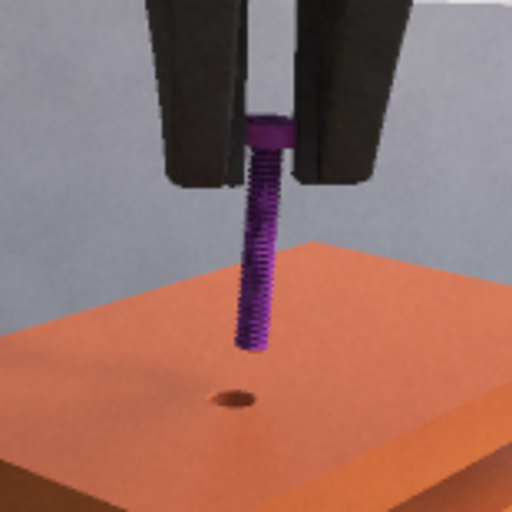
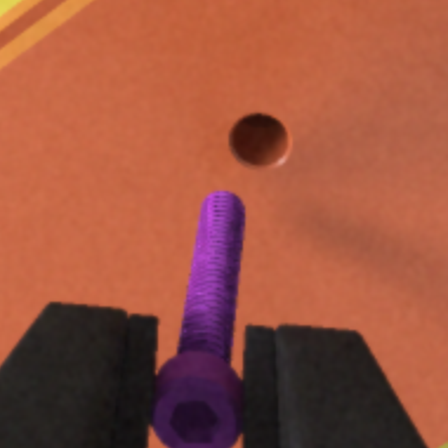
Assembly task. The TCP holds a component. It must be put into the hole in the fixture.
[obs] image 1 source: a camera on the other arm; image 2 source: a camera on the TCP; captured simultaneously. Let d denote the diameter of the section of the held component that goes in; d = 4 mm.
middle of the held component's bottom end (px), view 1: [251, 346]

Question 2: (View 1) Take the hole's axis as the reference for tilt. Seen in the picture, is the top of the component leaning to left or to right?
right

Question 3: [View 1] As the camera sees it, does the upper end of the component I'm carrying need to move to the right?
No
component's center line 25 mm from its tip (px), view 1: [268, 131]

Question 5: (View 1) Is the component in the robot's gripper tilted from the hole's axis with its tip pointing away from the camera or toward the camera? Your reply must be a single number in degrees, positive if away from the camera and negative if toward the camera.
-1
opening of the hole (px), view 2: [260, 141]
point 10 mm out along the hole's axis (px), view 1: [235, 313]
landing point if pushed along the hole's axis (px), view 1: [249, 384]
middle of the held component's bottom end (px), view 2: [223, 210]
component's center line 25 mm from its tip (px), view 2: [197, 405]
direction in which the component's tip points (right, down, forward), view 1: [-0.06, 0.98, 0.21]
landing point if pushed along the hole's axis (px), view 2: [225, 184]

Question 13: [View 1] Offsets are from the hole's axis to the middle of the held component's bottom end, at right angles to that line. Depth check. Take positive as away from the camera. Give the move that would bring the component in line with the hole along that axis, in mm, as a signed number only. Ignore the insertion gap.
-5.0

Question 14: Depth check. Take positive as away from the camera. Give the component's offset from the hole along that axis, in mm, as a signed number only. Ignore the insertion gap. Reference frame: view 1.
+5.0
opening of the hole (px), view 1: [232, 398]
